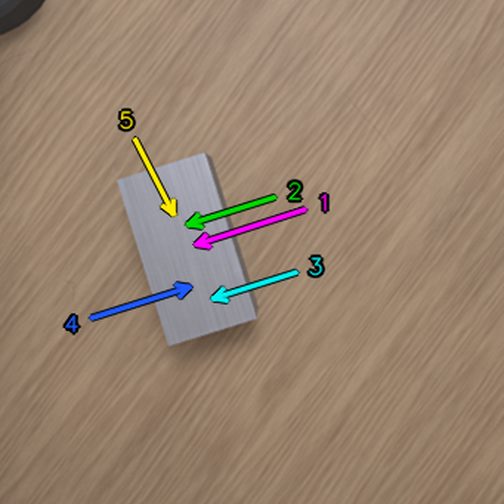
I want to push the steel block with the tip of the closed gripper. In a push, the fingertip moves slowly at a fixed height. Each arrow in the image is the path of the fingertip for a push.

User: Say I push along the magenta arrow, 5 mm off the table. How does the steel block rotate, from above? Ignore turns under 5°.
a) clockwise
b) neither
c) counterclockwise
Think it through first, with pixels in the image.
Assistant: The push goes from (304, 209) to (196, 244).
In the image, it goes mostly left.
The center of mass is at (191, 246).
The push's line passes through the center of mass.
Pushing left, through the center of mass, slides it with almost no turn.
Answer: b
